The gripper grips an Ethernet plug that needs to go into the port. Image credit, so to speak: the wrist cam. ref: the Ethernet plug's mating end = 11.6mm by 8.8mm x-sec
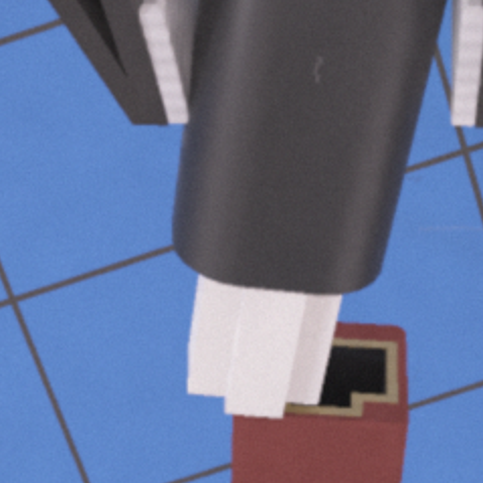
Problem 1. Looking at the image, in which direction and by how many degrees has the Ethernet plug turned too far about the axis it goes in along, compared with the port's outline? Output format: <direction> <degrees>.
counterclockwise 5
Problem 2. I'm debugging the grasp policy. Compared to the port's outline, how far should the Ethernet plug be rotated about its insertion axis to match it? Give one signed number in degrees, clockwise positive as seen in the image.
5°
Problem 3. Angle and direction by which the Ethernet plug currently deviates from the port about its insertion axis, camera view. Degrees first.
5° counterclockwise
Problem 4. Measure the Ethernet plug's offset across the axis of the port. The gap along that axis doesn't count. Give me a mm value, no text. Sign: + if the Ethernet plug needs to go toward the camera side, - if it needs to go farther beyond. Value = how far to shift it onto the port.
-4
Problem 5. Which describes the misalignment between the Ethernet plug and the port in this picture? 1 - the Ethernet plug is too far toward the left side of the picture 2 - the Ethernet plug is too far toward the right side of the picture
1
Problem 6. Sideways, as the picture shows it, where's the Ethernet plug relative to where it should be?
Too far left
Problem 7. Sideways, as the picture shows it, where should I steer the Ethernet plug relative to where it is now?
Further right
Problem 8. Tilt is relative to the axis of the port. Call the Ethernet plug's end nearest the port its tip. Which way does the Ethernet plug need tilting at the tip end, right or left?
Right
